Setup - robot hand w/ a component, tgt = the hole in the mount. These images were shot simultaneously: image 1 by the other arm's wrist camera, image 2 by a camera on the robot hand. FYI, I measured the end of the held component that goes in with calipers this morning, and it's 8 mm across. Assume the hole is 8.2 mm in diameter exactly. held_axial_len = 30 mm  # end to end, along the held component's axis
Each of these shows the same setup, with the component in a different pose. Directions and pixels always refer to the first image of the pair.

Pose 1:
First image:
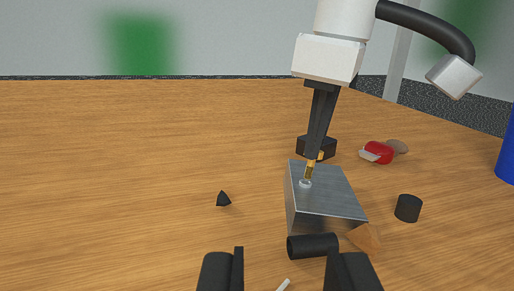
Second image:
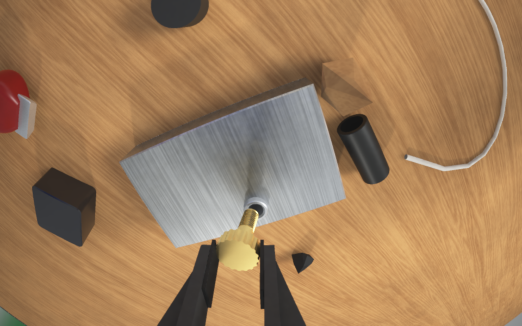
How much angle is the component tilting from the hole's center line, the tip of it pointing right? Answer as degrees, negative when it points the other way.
-1.2
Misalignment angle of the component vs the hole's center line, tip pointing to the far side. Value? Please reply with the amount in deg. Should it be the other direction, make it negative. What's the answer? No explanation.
-9.8
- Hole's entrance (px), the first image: (305, 181)

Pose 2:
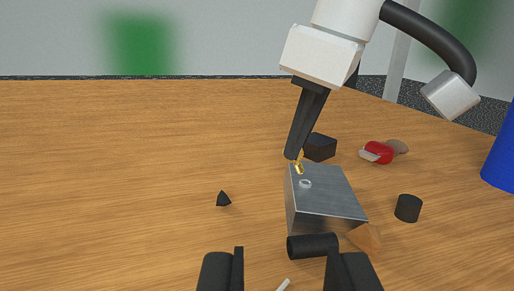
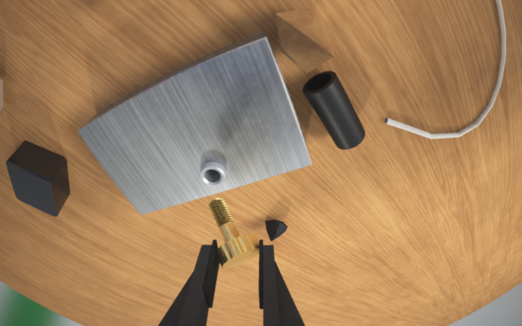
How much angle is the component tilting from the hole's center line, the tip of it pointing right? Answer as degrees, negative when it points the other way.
23.1
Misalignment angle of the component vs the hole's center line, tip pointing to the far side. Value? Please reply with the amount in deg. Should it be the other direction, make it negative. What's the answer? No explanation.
25.0
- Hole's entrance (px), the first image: (305, 181)

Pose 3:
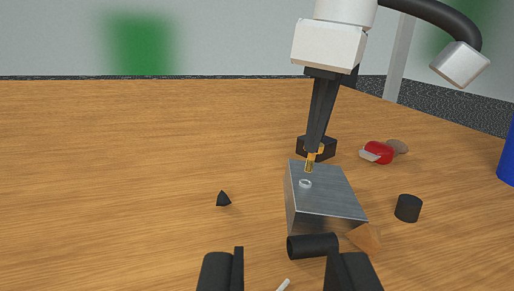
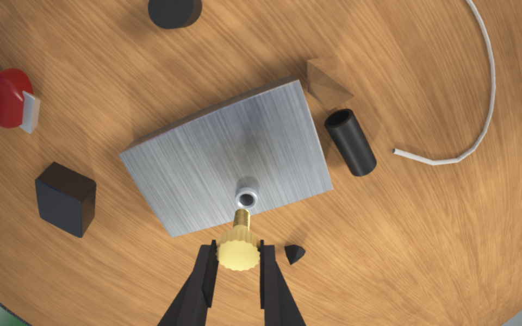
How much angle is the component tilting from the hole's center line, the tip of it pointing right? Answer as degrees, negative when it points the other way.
0.0
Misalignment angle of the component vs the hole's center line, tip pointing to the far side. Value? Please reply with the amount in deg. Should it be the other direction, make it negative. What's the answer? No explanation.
0.0
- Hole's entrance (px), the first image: (305, 181)

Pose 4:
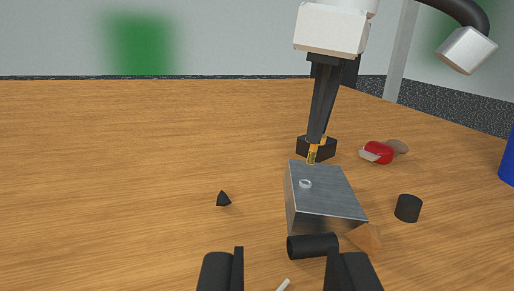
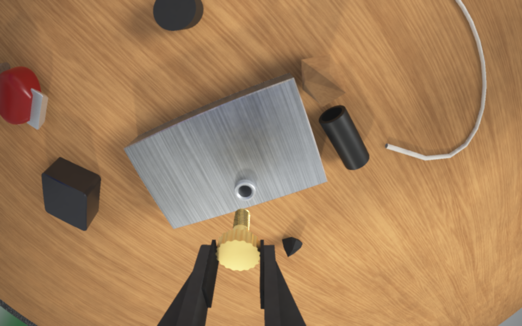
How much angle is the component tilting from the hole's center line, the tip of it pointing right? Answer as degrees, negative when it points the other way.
0.0
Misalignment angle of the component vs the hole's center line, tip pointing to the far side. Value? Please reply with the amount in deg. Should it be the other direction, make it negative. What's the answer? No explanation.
0.0
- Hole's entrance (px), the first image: (305, 181)

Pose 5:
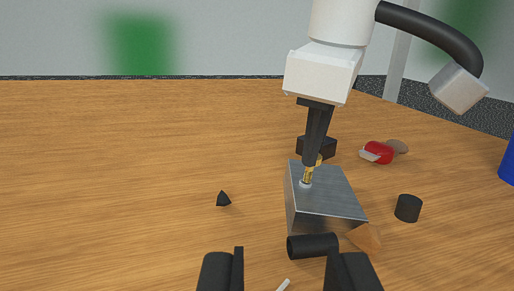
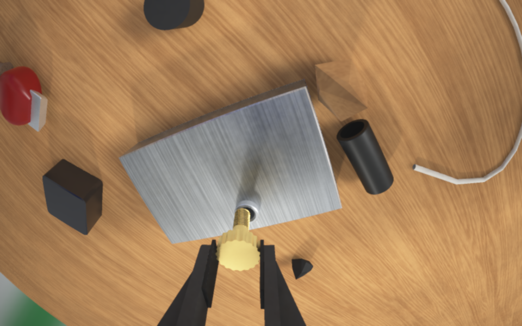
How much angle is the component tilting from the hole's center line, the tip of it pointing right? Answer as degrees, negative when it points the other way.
0.5
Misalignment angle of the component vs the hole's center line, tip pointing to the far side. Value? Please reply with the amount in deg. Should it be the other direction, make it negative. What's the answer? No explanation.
6.9
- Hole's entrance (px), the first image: (305, 181)
